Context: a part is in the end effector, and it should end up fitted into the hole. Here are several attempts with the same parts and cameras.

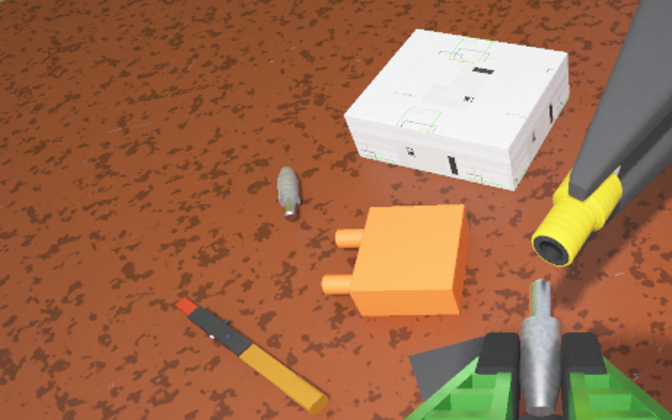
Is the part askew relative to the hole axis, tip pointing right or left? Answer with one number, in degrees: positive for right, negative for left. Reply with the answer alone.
-28
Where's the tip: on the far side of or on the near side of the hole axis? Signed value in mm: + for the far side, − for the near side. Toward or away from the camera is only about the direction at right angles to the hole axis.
+8
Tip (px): [540, 283]
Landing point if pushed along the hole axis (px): [548, 272]

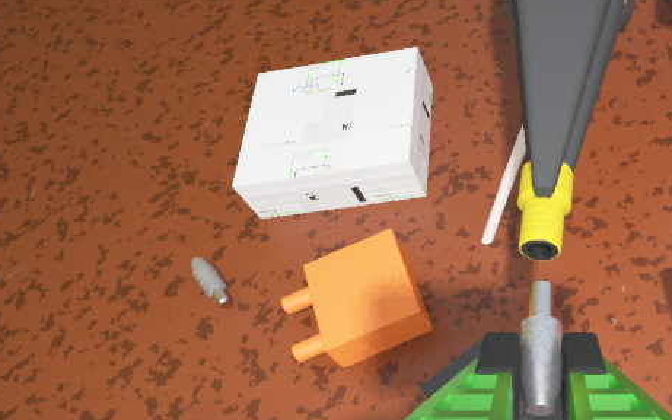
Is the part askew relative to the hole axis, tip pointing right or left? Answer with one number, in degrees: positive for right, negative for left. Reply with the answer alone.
-4
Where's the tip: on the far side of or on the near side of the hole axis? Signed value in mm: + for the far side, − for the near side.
-3
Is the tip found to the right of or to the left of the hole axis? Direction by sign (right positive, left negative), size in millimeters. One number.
+1
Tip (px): [541, 284]
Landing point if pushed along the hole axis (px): [545, 243]

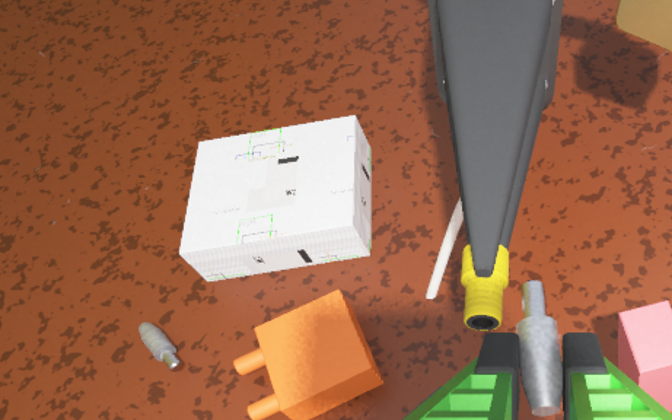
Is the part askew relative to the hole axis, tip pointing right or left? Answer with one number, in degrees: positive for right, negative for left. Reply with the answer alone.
-6
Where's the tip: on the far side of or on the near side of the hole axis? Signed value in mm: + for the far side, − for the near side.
-30
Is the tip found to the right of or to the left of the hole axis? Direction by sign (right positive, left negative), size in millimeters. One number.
+12
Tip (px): [532, 284]
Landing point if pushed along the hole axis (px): [532, 265]

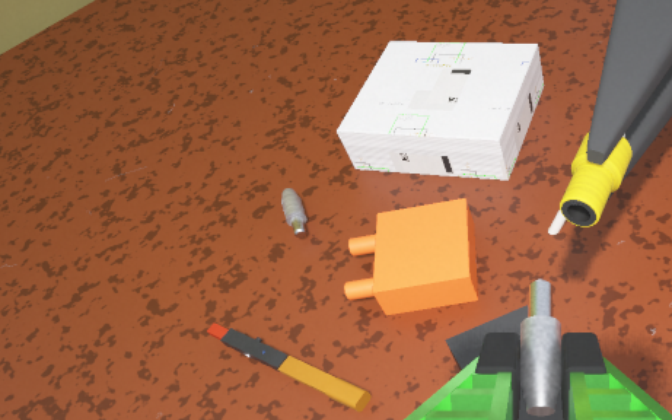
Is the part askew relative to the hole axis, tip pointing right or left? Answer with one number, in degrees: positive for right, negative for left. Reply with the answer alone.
-20
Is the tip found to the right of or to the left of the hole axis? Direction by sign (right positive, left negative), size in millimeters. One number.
-1
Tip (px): [540, 283]
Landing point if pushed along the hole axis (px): [573, 211]

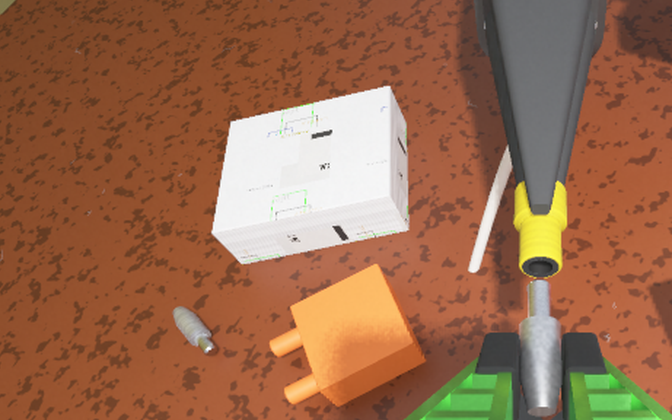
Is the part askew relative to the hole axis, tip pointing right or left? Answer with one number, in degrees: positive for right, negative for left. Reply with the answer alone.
-1
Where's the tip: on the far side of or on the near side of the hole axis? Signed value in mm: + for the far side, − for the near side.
-5
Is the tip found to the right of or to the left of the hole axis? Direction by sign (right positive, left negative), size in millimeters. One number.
0
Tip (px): [539, 283]
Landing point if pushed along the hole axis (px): [539, 254]

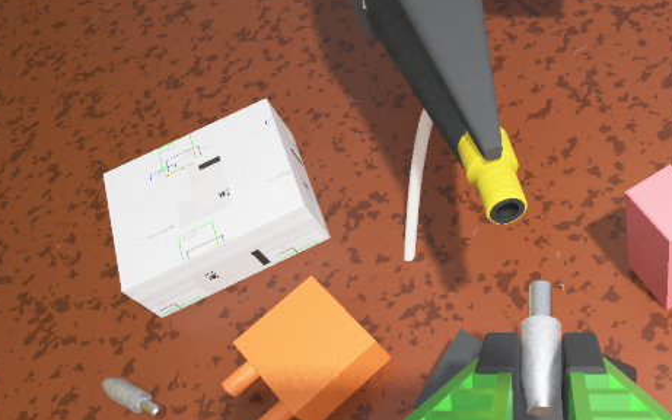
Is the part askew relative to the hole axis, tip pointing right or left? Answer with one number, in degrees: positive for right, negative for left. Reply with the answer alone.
+17
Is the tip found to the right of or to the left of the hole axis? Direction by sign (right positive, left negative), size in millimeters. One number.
+2
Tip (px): [540, 283]
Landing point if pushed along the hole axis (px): [513, 209]

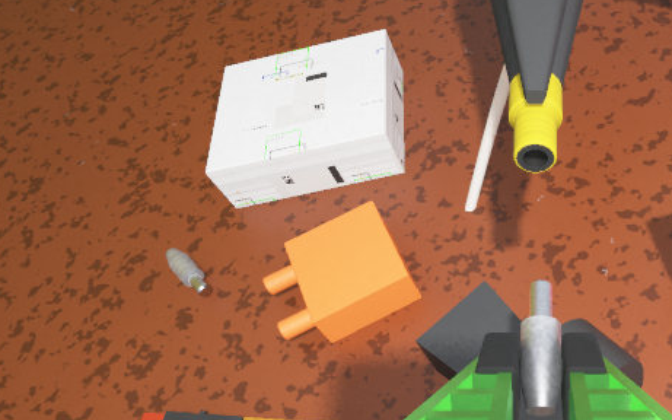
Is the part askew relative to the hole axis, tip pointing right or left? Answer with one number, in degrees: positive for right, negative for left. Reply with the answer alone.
0
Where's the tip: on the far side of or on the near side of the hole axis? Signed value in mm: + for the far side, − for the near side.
+9
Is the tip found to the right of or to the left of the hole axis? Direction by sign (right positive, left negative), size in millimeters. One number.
+1
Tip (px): [540, 283]
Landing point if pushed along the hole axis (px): [540, 183]

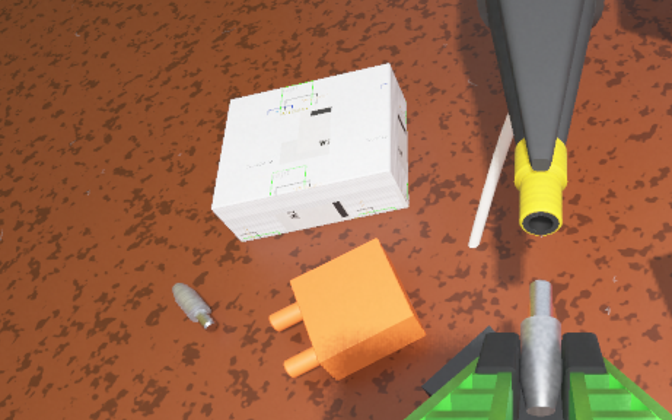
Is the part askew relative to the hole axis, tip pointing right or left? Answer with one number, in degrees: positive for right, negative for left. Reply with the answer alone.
0
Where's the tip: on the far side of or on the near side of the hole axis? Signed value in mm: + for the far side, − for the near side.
0
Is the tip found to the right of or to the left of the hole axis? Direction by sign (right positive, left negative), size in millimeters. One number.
0
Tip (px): [540, 283]
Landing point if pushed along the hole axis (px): [540, 223]
